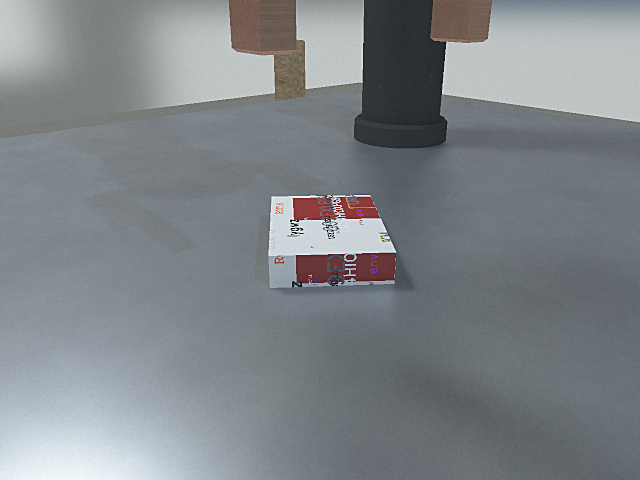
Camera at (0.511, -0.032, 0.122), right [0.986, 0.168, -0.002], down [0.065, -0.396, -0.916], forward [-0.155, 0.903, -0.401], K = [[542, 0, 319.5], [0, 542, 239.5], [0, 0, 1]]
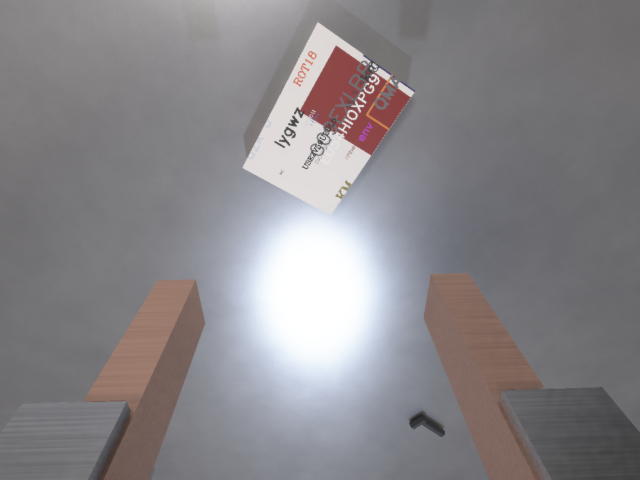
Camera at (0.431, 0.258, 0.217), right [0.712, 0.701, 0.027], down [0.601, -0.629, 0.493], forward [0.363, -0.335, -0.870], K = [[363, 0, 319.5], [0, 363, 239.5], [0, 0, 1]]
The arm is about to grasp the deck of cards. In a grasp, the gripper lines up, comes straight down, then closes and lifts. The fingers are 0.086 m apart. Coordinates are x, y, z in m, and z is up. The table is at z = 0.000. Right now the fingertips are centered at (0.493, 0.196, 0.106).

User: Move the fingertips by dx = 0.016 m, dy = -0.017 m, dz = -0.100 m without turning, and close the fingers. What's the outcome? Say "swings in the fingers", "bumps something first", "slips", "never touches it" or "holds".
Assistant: never touches it

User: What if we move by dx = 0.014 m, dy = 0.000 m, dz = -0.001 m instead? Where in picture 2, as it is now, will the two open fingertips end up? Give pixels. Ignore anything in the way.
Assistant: (232, 317) and (446, 311)
